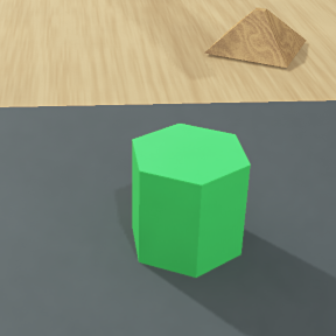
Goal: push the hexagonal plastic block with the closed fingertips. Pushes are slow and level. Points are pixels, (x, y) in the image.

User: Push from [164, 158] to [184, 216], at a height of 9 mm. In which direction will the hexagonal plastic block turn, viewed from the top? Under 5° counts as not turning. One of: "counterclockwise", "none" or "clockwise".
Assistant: none
